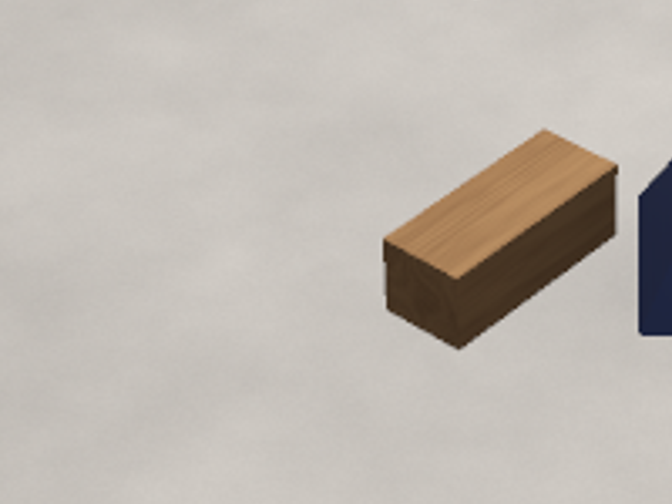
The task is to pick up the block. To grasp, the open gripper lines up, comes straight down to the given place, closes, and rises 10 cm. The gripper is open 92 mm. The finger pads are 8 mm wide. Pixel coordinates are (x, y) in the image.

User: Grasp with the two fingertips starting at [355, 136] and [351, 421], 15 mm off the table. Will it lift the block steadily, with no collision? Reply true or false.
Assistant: false
